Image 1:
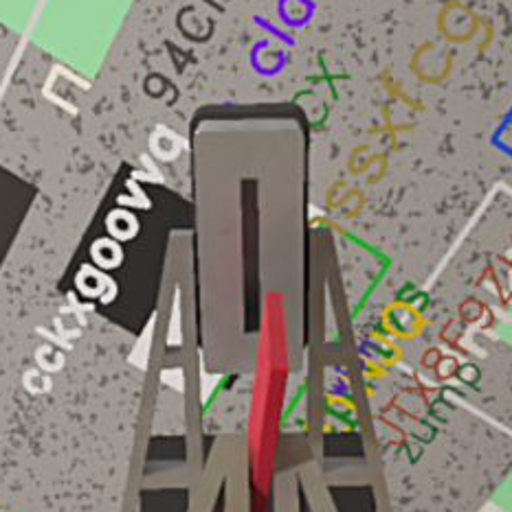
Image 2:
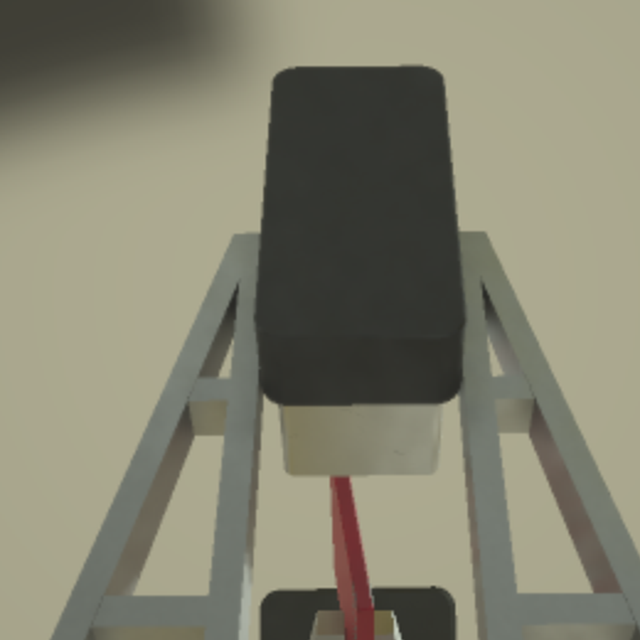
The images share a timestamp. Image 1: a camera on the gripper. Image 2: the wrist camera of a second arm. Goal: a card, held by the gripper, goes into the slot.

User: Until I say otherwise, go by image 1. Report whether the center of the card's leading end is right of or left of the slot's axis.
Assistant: right

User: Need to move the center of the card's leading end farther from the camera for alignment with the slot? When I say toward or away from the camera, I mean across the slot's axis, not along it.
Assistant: no

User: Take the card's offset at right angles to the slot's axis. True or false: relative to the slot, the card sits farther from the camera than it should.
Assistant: True

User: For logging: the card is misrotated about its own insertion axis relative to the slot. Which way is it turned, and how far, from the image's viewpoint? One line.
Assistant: clockwise 9 degrees

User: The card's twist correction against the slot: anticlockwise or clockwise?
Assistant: The twist correction is anticlockwise.

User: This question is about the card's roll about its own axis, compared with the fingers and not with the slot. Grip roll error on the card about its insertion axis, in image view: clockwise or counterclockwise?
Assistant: clockwise

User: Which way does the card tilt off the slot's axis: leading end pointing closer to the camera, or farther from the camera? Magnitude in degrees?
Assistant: 0 degrees
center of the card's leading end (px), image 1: (262, 372)
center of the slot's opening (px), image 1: (250, 258)
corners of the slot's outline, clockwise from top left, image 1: (240, 178), (258, 177), (260, 333), (244, 334)
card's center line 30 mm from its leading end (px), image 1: (264, 458)
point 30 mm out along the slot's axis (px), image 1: (250, 312)
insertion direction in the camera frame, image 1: [0.00, -0.44, 0.90]
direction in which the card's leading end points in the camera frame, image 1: [0.00, -0.44, 0.90]
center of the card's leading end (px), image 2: (350, 521)
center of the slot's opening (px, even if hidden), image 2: (360, 338)
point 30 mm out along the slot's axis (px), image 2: (361, 483)
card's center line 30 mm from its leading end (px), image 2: (352, 635)
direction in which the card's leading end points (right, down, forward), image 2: [-0.01, -0.69, -0.72]
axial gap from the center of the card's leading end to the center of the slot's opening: 21.5 mm
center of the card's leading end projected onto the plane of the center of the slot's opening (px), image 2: (347, 416)
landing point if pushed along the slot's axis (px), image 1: (261, 328)

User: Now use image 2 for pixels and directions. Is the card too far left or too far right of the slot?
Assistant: left

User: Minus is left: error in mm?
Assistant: -1.6 mm
